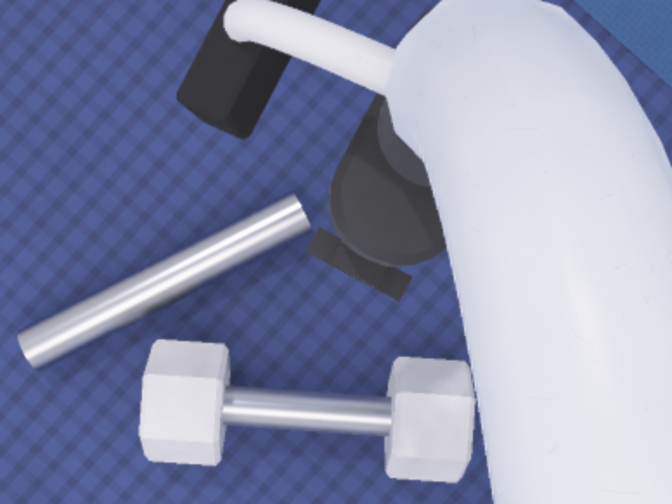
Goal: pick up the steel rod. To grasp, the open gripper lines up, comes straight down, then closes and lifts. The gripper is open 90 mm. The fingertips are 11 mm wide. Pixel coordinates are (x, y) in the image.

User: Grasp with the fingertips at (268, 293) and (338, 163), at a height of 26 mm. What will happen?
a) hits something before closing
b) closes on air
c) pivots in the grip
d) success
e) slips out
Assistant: e
